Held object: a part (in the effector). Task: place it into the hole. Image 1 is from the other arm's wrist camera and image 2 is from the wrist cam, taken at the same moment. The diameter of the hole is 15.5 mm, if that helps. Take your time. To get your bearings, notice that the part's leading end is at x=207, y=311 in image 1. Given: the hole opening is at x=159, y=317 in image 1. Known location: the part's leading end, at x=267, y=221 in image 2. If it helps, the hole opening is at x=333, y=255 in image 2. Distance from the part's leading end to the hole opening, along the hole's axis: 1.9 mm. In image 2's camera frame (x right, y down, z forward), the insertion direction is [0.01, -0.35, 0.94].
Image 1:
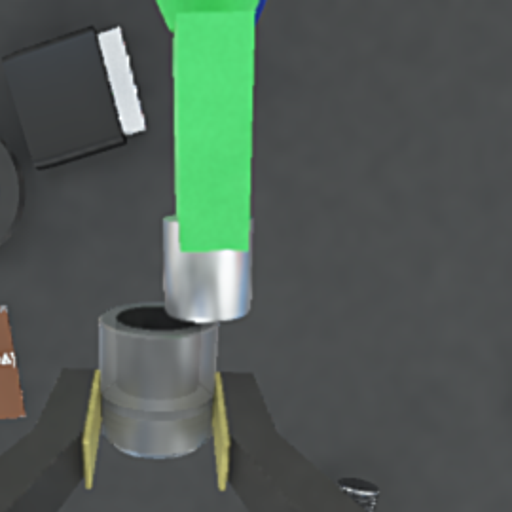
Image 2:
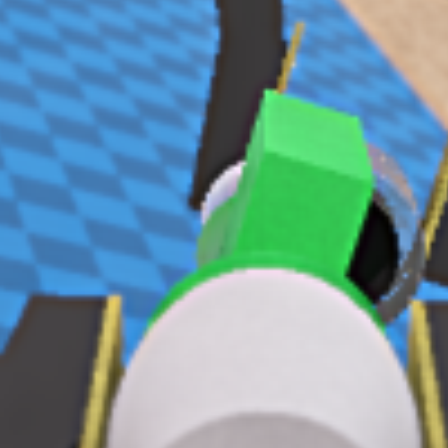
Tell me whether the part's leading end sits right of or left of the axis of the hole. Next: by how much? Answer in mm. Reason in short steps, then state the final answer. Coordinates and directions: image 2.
Tip at x=267, y=221, hole at x=333, y=255
Gap along the axis ≈ 1.9 mm
Pushed straight in, it lands at x=267, y=218
Its miss has a component of 65.8 px left
Scale that way ≈ 8.6 px/mm
Offset = 65.8 / 8.6 = 7.7 mm
Answer: 7.7 mm left
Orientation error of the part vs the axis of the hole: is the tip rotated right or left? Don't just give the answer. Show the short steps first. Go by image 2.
Tip at x=267, y=221
50 mm back along its center line: x=265, y=364
If it were straight, that would be at x=247, y=331
The difference has a component of 18.2 px right
At about 11.57 px/mm, that's 18.2 / 11.57 = 1.6 mm
Its tail end leans asin(1.6 / 50) = 2° that way, so its tip points left
Answer: Left
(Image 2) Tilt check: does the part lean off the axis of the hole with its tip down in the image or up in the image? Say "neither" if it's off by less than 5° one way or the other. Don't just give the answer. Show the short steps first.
Tip at x=267, y=221
50 mm back along its center line: x=265, y=364
If it were straight, that would be at x=247, y=331
The difference has a component of 33.6 px down in the image
At about 11.22 px/mm, that's 33.6 / 11.22 = 3.0 mm
Its tail end leans asin(3.0 / 50) = 3° that way, so its tip points up in the image
Answer: neither
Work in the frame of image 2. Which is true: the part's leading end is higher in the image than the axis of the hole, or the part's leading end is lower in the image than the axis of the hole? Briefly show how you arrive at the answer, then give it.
Tip at x=267, y=221, hole at x=333, y=255
Gap along the axis ≈ 1.9 mm
Pushed straight in, it lands at x=267, y=218
Its miss has a component of 36.5 px up in the image
Scale that way ≈ 8.53 px/mm
Offset = 36.5 / 8.53 = 4.3 mm
Answer: Higher
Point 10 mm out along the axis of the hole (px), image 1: x=160, y=261
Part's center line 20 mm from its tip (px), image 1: x=207, y=190
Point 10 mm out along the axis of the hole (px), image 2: x=334, y=273
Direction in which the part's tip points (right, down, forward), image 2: [-0.02, -0.40, 0.92]
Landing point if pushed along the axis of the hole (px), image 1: x=207, y=321
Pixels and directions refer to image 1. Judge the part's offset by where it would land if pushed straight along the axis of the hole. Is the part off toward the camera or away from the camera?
toward the camera
